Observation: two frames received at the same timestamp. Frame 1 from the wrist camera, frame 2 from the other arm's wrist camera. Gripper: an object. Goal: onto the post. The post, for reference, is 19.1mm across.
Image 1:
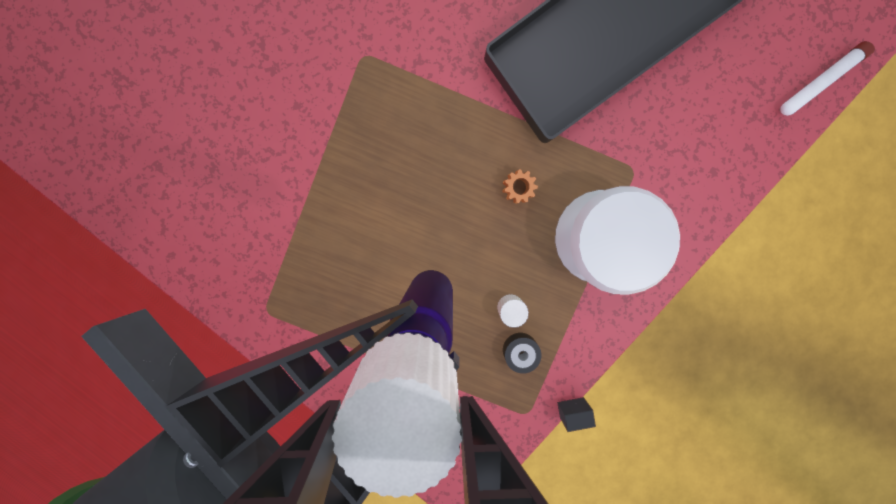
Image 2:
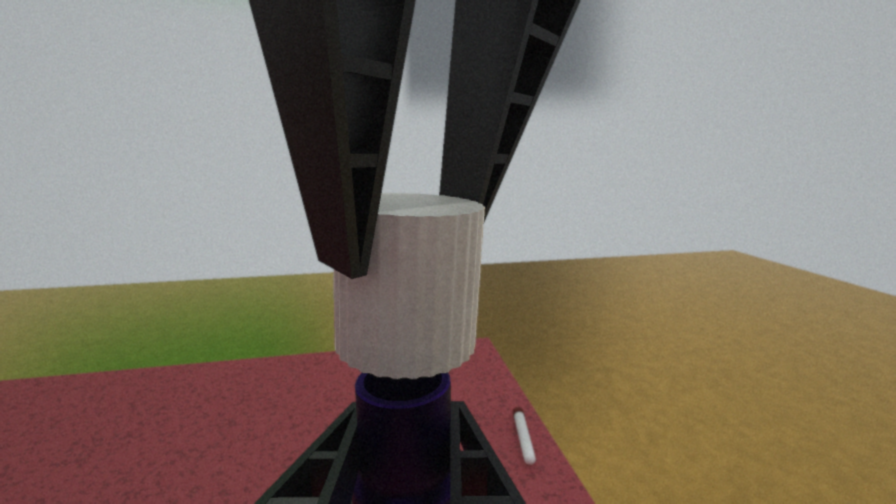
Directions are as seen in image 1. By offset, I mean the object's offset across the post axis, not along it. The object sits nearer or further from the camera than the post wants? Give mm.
Further, 1.8 mm.

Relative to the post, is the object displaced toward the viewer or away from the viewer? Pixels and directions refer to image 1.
Away from the viewer

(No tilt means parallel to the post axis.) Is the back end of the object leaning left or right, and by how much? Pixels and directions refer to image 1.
Right, 2°

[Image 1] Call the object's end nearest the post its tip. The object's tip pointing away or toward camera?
toward

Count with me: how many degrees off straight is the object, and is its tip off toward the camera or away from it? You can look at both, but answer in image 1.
2 degrees, toward the camera.

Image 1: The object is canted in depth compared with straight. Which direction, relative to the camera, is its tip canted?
Toward the camera
